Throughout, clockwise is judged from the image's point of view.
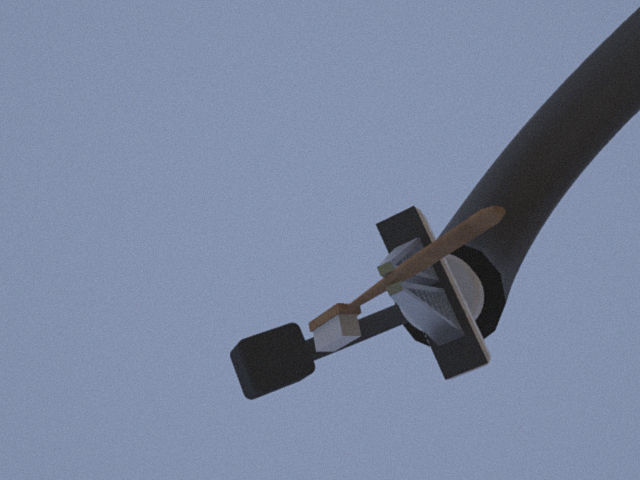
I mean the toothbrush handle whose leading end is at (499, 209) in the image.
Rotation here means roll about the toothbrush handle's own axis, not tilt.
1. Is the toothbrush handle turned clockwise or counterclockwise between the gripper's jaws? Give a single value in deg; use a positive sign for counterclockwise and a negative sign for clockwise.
-16
